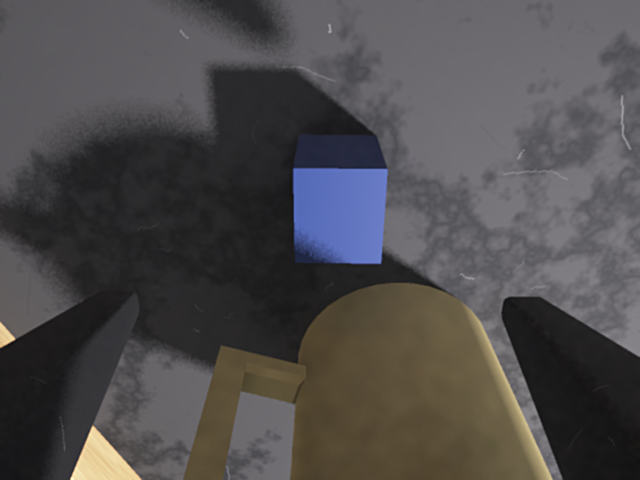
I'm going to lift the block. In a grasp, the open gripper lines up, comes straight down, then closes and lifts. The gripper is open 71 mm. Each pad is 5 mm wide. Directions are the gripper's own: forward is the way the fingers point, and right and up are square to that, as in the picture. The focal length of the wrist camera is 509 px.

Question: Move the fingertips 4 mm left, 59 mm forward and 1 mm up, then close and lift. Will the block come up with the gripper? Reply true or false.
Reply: true
